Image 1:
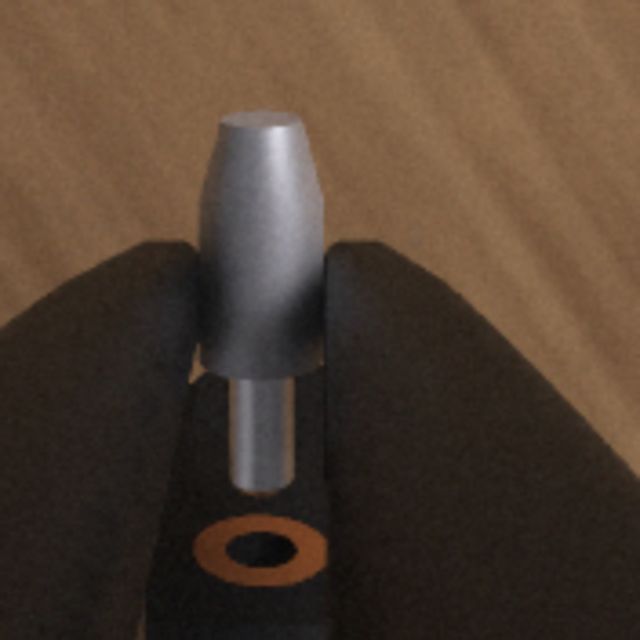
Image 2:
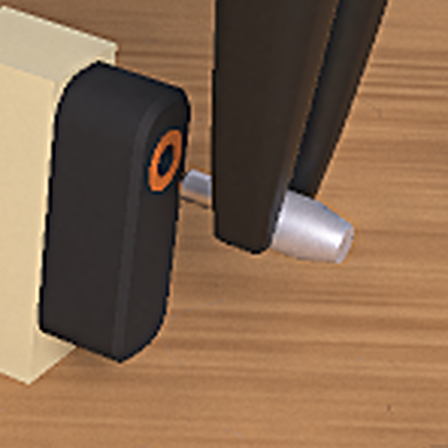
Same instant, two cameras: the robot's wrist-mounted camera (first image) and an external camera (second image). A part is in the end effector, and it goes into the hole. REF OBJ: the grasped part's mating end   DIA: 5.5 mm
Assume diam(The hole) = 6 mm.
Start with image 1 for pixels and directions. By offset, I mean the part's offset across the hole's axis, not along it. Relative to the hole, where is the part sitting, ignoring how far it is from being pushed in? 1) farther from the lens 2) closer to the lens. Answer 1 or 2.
1
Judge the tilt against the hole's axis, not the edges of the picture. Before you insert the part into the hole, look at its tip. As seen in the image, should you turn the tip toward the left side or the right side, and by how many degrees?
The left side, 2 degrees
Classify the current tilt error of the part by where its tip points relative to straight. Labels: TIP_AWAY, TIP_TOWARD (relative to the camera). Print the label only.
TIP_TOWARD
